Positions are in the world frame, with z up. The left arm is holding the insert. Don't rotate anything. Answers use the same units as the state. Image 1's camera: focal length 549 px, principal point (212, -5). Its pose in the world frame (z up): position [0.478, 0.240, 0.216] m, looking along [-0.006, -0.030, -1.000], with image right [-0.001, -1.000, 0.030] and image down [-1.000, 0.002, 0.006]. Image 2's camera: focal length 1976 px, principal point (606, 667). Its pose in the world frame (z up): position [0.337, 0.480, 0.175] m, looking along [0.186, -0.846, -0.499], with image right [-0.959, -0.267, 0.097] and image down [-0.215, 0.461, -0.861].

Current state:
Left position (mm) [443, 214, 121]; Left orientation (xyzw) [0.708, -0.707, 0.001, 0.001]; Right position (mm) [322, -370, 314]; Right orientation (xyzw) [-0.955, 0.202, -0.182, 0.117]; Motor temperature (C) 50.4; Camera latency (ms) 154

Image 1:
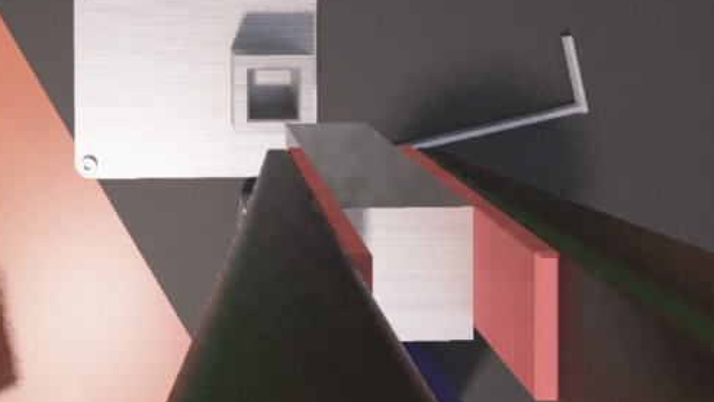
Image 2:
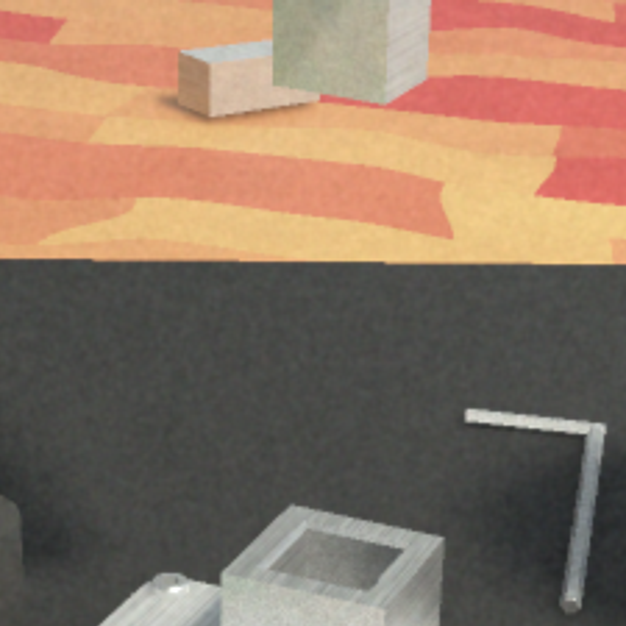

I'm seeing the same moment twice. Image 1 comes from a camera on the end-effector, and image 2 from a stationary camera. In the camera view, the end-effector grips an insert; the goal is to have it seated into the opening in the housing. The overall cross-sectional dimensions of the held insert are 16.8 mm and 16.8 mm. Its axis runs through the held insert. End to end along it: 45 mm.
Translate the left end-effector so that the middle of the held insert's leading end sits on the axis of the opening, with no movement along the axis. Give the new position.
[443, 214, 121]
